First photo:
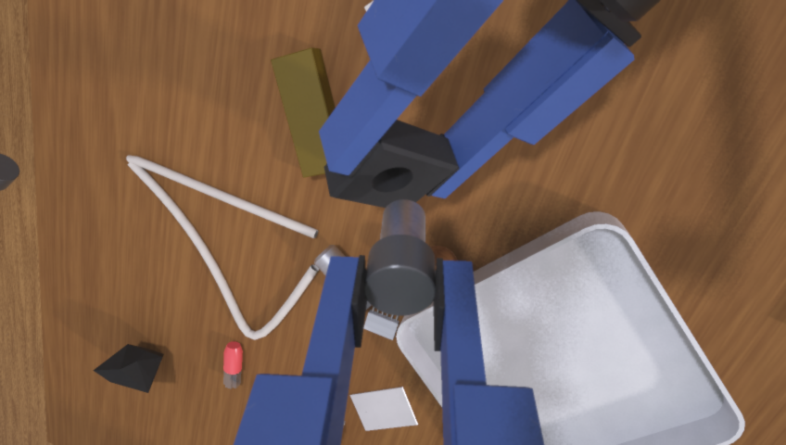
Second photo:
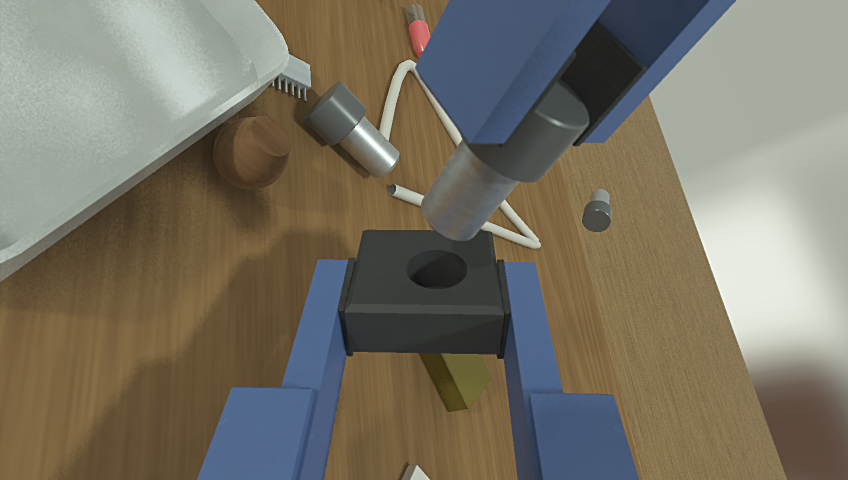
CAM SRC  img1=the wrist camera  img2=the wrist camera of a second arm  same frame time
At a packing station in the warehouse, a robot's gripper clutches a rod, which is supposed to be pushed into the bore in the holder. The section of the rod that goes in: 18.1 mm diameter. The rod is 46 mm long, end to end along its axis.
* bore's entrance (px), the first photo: (392, 180)
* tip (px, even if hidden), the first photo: (404, 214)
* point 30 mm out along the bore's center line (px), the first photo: (408, 237)
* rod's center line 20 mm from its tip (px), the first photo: (402, 244)
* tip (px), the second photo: (446, 220)
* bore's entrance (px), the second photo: (436, 268)
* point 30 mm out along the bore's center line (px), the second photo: (437, 186)
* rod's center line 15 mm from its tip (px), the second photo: (473, 184)
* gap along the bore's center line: 21.0 mm
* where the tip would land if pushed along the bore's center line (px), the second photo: (445, 276)
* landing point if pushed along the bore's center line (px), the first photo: (393, 174)

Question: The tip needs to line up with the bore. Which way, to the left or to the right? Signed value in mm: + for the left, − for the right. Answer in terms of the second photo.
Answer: +2.7

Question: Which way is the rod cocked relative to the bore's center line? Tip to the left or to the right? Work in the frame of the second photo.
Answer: left

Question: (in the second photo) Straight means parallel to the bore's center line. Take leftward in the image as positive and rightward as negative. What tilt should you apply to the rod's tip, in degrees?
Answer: -27°

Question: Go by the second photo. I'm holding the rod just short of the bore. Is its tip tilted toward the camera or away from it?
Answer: Away from the camera.

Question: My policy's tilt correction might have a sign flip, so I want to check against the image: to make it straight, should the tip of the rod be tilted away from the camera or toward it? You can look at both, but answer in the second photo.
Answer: The tip should be tilted toward the camera.

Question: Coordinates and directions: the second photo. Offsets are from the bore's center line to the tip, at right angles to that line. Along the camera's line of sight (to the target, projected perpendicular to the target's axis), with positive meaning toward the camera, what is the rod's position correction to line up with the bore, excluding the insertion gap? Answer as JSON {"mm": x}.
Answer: {"mm": -3.7}

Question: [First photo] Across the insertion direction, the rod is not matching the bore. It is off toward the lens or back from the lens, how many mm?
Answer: Toward the lens, 4.4 mm.

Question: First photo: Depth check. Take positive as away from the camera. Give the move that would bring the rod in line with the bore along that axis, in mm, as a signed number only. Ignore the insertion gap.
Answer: +4.4
